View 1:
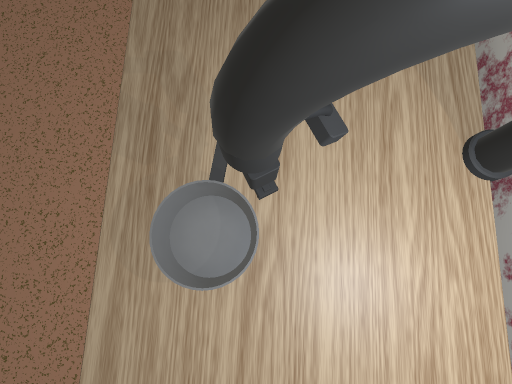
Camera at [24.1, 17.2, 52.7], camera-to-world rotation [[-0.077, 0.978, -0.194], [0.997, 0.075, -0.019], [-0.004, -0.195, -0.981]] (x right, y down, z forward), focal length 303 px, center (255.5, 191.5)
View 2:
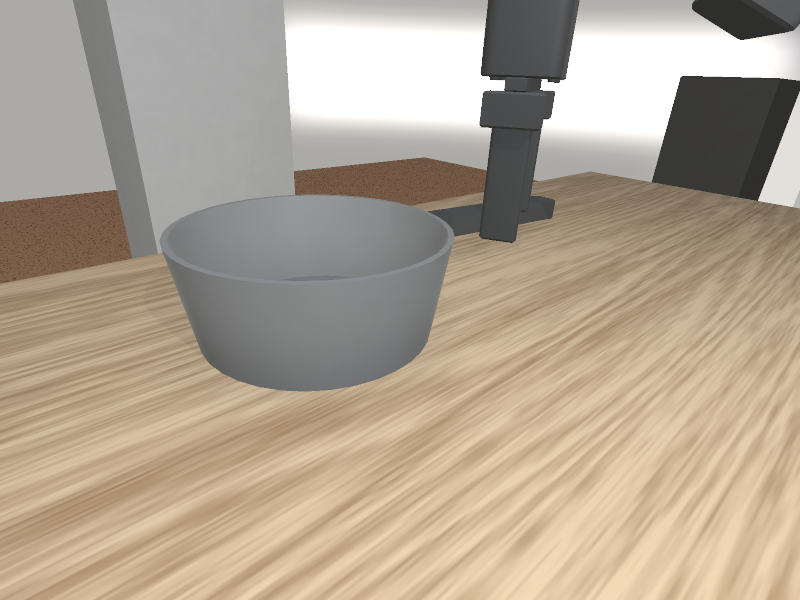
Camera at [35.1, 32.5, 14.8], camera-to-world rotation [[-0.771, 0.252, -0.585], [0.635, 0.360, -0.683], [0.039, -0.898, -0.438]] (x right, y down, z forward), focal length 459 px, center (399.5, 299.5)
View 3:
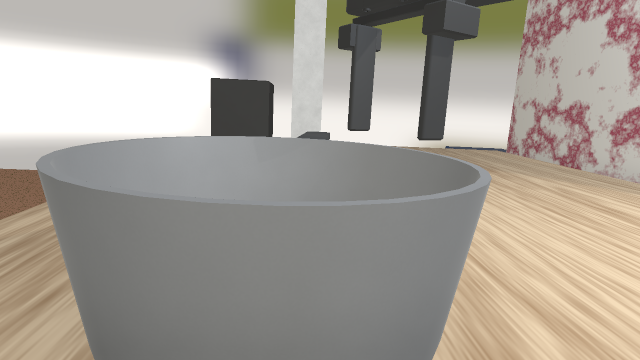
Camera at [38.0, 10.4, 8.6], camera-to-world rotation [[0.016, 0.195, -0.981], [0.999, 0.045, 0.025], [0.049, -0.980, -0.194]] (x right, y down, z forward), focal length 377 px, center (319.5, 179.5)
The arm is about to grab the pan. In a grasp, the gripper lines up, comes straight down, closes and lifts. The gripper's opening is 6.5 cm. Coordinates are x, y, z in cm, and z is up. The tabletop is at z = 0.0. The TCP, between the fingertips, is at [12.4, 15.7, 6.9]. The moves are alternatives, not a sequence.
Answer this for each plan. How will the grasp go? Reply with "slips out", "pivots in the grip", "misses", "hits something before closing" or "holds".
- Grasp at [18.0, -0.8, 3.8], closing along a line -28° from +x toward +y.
misses
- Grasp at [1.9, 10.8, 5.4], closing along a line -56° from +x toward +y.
pivots in the grip
